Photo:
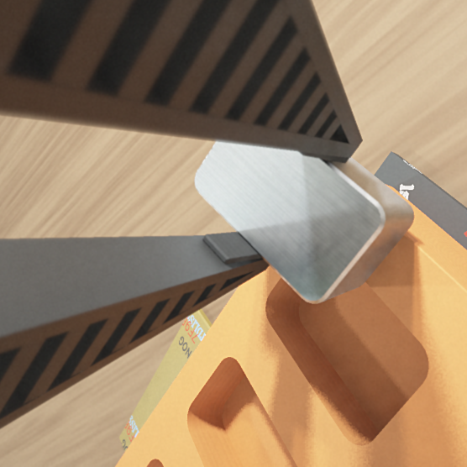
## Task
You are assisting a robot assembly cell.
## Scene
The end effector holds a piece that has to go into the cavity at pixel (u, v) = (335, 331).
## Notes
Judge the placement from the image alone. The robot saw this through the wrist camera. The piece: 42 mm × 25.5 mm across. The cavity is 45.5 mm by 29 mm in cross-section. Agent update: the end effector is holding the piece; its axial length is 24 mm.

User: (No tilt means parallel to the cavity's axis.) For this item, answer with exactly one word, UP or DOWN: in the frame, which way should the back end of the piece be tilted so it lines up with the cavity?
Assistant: UP
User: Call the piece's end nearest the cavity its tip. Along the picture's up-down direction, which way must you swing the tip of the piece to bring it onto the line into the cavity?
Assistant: Downward
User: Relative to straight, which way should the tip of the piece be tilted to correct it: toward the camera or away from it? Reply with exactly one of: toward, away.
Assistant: toward
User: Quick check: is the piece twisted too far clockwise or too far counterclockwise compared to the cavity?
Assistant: clockwise
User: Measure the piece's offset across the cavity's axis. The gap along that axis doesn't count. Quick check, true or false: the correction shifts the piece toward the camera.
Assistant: True
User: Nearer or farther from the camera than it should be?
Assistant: farther
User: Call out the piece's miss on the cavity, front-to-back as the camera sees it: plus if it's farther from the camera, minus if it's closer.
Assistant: +5.2 mm
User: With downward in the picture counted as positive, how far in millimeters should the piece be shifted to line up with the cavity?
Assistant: +31.2 mm
